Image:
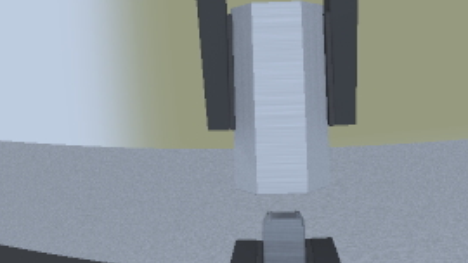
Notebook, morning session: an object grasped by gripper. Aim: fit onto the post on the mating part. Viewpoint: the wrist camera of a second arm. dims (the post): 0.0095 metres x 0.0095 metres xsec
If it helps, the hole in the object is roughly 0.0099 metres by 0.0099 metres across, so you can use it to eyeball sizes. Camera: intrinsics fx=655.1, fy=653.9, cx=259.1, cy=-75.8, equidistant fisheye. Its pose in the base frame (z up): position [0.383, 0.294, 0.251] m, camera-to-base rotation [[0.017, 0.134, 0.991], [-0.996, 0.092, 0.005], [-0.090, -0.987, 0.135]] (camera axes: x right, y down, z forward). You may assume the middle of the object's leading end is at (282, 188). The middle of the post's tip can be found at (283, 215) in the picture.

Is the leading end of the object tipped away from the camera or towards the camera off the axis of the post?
towards
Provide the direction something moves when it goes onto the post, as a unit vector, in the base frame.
[0.00, 0.06, -1.00]
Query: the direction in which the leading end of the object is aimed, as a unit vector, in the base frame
[-0.11, 0.06, -0.99]
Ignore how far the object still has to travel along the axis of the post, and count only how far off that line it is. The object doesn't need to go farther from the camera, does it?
No, it doesn't.
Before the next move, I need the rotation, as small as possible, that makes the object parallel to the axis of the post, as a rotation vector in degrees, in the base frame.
[0, -6, 0]
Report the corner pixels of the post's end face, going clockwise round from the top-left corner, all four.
(266, 210), (299, 210), (301, 219), (266, 220)
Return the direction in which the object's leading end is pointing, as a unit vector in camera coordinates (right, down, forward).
[0.03, 0.97, -0.24]
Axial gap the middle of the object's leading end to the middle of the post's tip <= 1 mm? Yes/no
no
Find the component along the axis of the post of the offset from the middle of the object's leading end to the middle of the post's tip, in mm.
5.4
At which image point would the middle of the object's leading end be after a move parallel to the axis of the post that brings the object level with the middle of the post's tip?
(283, 209)
